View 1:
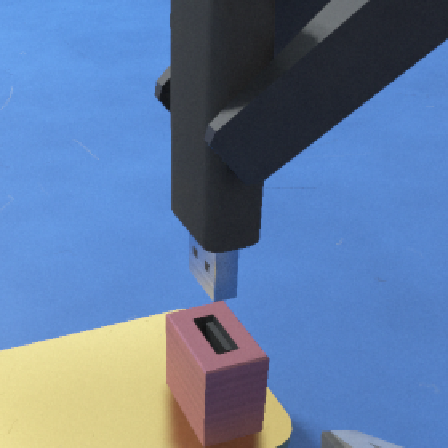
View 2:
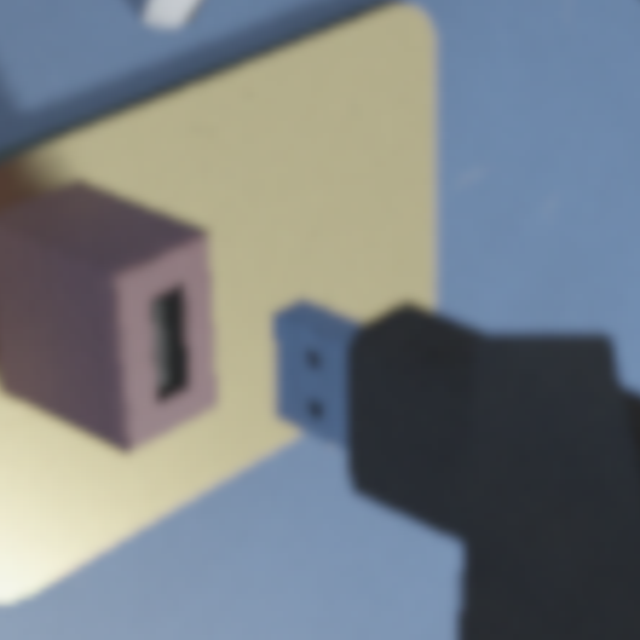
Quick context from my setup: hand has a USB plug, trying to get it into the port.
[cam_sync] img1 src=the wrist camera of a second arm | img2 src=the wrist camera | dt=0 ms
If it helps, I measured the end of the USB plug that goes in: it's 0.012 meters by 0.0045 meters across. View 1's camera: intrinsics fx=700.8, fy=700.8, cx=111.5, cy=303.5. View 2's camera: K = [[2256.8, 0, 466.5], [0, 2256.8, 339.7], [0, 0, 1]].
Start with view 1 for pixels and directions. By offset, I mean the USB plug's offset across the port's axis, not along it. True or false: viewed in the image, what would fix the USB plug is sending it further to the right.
True
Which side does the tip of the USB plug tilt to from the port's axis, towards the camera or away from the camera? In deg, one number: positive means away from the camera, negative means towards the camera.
0
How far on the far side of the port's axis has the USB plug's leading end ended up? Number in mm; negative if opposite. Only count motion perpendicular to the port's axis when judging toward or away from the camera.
-3
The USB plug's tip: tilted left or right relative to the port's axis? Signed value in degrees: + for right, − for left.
0
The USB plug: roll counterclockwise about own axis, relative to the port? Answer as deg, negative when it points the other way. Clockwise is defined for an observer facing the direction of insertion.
0
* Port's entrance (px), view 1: [215, 333]
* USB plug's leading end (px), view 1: [211, 283]
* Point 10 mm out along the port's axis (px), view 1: [216, 292]
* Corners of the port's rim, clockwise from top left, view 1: [191, 319], [213, 314], [240, 349], [216, 354]
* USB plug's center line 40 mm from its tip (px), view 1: [218, 62]
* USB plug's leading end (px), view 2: [287, 357]
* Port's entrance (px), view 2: [170, 344]
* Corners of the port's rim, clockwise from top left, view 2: [149, 298], [185, 281], [191, 388], [157, 406]
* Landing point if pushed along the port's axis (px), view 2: [185, 314]
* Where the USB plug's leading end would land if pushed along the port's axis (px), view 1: [209, 343]
